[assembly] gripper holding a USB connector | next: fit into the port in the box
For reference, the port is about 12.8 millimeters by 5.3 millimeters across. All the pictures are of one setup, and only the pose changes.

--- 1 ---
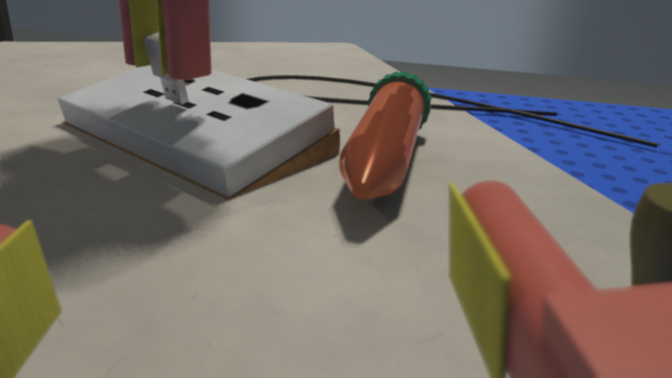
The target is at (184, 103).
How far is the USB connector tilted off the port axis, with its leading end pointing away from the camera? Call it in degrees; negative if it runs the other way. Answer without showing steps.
0.6
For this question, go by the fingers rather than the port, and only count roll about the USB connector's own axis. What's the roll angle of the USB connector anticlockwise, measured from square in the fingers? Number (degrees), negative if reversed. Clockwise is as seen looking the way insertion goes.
0.0
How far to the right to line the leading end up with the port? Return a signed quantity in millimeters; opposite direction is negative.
3.0
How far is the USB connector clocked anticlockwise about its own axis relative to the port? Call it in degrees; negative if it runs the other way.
0.1
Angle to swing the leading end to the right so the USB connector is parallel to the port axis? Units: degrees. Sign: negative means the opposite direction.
-0.8
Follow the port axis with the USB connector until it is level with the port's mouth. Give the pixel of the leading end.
(178, 106)

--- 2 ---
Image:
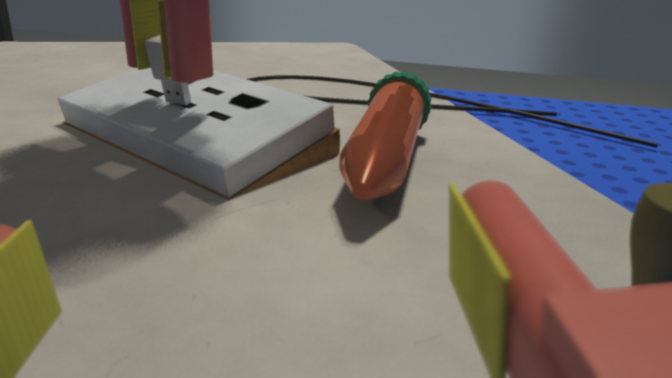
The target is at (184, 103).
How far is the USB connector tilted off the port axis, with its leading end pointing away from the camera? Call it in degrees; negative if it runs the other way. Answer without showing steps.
0.0
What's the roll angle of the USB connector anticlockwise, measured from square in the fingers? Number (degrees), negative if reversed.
12.9
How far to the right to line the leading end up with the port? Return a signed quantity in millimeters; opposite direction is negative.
2.5
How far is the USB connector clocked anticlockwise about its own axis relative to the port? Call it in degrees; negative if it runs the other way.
12.9
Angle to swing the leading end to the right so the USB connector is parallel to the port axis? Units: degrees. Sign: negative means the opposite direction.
0.0
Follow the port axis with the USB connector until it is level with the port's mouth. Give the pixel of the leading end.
(179, 104)

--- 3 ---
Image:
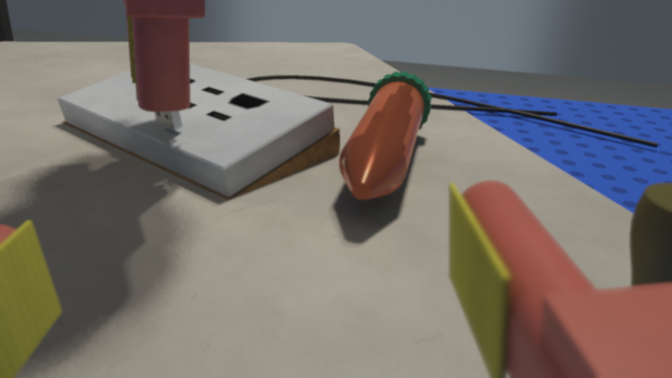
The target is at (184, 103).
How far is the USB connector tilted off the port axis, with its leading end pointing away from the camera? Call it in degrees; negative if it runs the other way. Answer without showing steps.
-0.8
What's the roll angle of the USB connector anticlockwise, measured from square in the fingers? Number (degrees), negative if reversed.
31.2
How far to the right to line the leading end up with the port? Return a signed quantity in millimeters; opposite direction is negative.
8.4
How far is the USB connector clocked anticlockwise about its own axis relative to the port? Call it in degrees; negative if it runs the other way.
1.4
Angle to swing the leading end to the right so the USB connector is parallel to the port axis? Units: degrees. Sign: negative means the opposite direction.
-0.1
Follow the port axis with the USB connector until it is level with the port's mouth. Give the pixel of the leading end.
(171, 130)

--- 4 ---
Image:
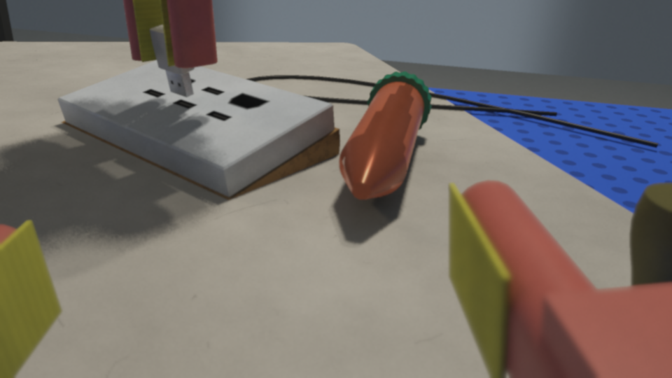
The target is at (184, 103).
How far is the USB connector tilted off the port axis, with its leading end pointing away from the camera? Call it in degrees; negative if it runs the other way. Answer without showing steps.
0.1
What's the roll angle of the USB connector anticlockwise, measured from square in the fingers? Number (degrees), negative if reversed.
0.0
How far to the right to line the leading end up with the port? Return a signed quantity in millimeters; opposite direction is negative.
0.1
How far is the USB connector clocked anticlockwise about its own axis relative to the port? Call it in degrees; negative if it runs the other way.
0.0
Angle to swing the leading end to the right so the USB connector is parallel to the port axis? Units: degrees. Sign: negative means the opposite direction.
-0.2
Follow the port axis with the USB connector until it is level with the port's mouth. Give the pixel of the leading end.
(184, 103)

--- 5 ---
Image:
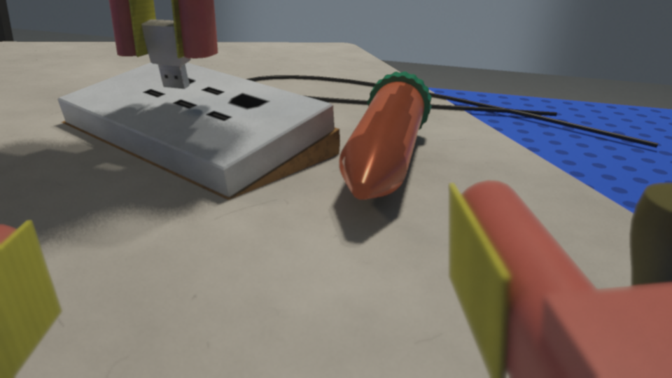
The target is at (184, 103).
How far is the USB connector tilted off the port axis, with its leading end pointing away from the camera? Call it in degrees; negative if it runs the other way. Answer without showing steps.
0.0
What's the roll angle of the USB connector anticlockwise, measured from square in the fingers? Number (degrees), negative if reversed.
-9.1
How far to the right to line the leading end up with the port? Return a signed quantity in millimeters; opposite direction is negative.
1.9
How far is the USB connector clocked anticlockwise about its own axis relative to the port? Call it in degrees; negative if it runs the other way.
18.6
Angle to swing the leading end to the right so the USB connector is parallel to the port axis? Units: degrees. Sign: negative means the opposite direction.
0.0
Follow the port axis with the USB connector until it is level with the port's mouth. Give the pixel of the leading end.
(179, 101)

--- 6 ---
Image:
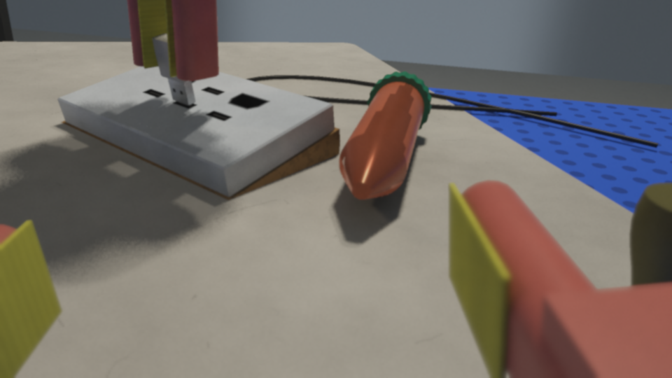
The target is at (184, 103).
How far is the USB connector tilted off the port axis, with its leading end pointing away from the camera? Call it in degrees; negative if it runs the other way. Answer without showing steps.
0.0
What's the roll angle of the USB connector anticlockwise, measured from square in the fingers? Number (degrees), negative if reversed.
0.0
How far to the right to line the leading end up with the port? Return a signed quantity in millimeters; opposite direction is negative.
0.0
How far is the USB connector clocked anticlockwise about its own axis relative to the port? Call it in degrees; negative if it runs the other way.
0.0
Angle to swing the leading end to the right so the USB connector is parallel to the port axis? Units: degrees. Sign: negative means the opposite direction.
0.0
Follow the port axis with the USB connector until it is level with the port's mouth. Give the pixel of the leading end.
(184, 103)

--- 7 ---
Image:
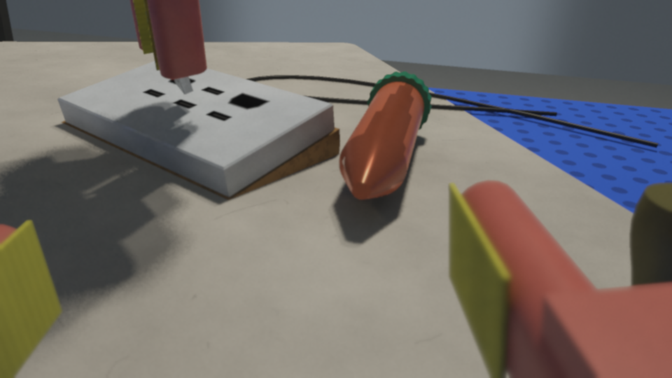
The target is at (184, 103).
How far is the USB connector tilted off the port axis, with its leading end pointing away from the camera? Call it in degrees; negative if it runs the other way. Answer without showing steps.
7.3
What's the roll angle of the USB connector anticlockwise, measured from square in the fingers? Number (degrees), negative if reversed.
0.0
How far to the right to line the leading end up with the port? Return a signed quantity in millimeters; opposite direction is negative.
-1.5
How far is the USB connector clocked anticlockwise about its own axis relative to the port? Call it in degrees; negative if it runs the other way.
-21.0
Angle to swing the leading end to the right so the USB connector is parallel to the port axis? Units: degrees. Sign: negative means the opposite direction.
-6.6
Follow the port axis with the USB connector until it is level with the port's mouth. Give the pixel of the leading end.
(188, 104)
